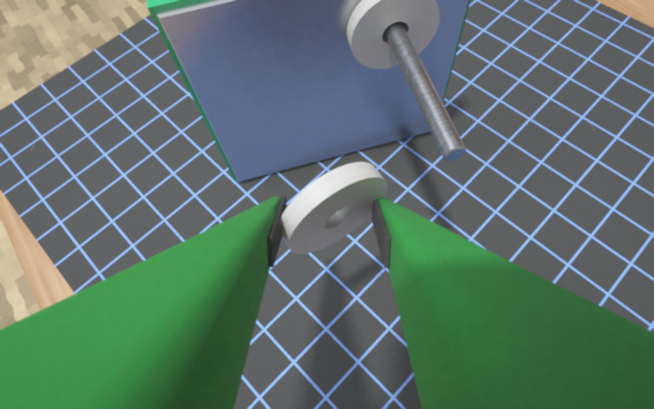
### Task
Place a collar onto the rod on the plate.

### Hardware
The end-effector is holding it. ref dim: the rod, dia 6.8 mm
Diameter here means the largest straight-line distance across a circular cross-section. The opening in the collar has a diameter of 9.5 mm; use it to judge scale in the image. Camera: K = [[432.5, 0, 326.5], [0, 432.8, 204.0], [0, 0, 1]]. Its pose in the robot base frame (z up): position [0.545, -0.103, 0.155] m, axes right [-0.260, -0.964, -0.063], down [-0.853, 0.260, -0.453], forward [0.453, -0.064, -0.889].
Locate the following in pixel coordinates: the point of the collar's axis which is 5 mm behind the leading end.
[338, 215]

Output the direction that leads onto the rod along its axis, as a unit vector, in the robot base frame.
[1.00, 0.00, 0.00]

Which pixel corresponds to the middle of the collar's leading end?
[328, 202]

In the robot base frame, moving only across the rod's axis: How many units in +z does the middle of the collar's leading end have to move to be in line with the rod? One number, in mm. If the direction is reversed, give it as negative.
-1

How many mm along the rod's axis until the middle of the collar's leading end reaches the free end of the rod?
5 mm

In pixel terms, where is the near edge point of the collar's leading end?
[312, 182]

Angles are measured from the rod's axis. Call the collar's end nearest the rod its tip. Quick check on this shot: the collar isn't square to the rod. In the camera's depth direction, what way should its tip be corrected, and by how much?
Away from the camera, 5.7°

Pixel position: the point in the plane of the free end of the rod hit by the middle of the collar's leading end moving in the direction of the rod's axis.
[324, 187]

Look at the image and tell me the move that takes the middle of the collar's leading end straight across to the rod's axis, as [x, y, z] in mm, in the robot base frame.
[0.0, -39.2, -1.3]

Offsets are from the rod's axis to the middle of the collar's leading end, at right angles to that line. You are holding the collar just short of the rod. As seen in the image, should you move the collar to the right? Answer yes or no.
Yes

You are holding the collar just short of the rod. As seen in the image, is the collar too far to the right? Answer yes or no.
No

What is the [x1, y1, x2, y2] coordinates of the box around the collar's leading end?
[277, 161, 375, 238]

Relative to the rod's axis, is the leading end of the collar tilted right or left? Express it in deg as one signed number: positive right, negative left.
-16.2

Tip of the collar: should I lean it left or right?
Right.

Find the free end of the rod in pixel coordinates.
[455, 155]

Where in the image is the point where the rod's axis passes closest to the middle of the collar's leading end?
[461, 168]

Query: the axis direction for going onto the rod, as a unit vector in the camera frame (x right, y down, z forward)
[-0.26, -0.85, 0.45]

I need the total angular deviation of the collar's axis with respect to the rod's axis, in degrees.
17.2°

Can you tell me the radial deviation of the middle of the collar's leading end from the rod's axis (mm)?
39 mm
